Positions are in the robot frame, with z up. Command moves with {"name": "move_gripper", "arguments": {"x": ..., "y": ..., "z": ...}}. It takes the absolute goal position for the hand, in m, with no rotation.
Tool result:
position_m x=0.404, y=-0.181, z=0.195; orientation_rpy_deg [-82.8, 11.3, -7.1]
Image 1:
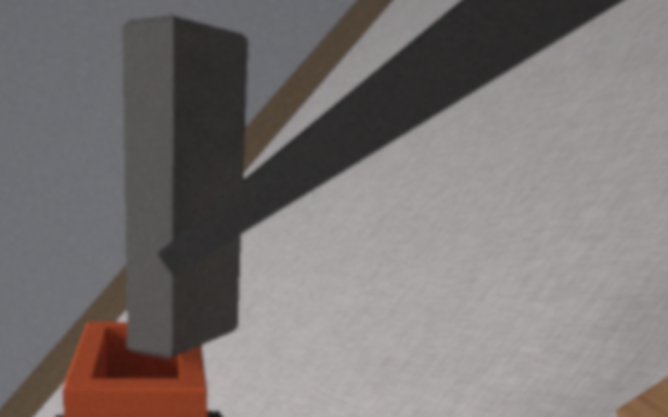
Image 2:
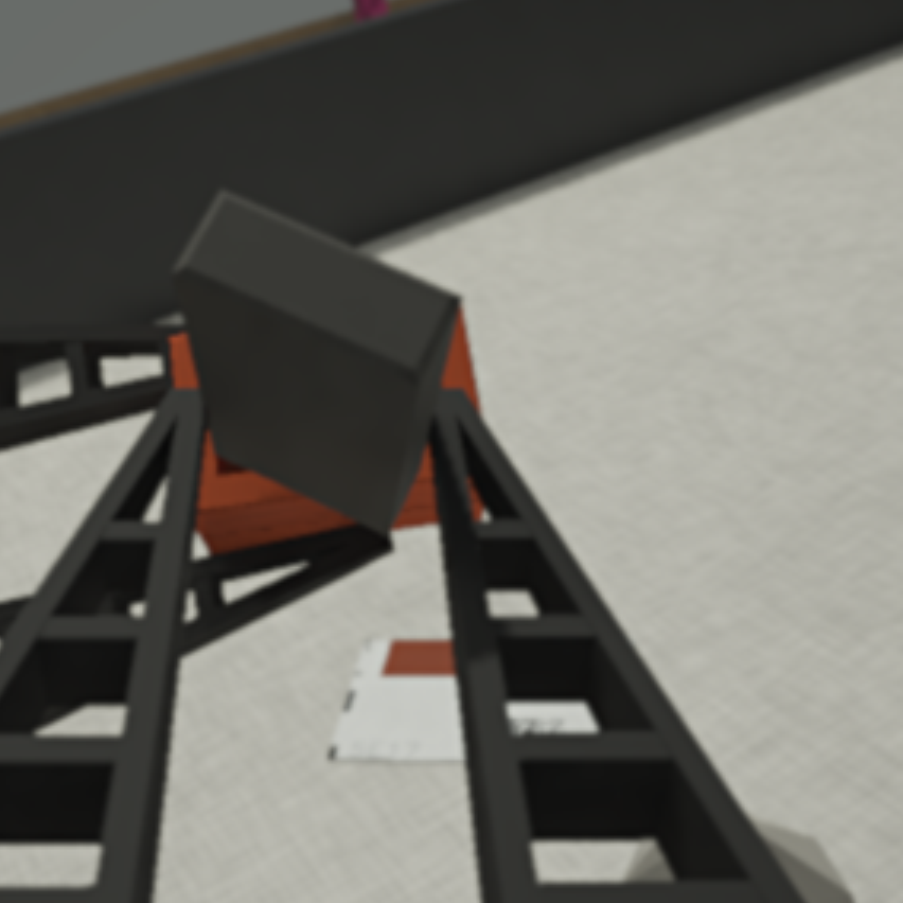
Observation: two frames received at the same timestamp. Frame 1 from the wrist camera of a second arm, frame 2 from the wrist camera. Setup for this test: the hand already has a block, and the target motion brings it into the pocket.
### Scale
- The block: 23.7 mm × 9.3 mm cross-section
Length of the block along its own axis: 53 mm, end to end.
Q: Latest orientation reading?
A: [-82.8, 11.3, -7.1]
